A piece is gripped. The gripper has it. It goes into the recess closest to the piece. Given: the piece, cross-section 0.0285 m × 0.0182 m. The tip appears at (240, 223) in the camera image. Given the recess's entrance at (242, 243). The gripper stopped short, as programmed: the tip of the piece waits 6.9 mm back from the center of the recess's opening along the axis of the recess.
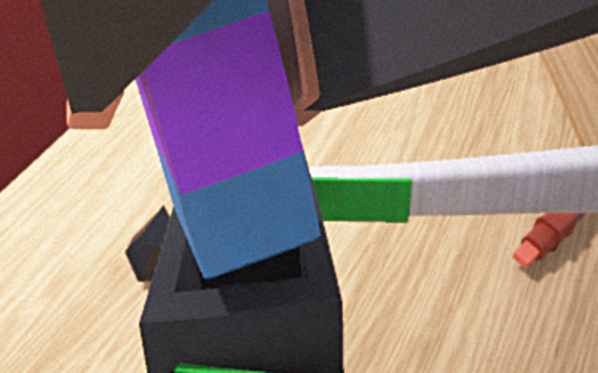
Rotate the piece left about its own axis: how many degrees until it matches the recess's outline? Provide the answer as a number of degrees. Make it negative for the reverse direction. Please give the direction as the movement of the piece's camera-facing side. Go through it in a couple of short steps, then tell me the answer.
Across its tip, its midline runs from (193, 239) to (285, 206)
Matched to the recess, that would run from (192, 233) to (288, 212)
So it's rolled about 15° right
Answer: +15
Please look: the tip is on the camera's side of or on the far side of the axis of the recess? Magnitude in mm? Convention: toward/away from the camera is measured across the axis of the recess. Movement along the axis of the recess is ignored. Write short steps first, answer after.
Tip at (240, 223), recess at (242, 243)
Gap along the axis ≈ 6.9 mm
Pushed straight in, it lands at (244, 260)
Its miss has a component of 17.8 px towards the camera
Scale that way ≈ 2.49 px/mm
Offset = 17.8 / 2.49 = 7.1 mm
Answer: camera's side, 7.1 mm
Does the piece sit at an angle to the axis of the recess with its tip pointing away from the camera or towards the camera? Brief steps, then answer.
Tip at (240, 223)
30 mm back along its center line: (193, 51)
If it were straight, that would be at (211, 43)
The difference has a component of 2.3 px towards the camera
At about 0.95 px/mm, that's 2.3 / 0.95 = 2.4 mm
Its tail end leans asin(2.4 / 30) = 5° that way, so its tip points away from the camera
Answer: away
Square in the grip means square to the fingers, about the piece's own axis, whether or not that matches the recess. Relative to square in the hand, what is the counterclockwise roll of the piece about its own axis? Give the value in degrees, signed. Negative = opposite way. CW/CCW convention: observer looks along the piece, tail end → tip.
-3
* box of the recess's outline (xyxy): [174, 201, 307, 292]
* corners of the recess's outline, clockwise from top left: (190, 216), (295, 201), (307, 277), (174, 292)
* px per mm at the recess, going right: 5.6
